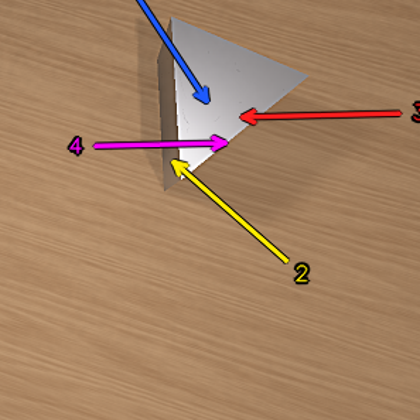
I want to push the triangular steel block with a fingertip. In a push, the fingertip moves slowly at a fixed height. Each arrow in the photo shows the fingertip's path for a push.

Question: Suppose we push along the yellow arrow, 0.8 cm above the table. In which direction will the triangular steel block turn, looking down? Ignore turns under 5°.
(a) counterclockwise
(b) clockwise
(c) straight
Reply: b
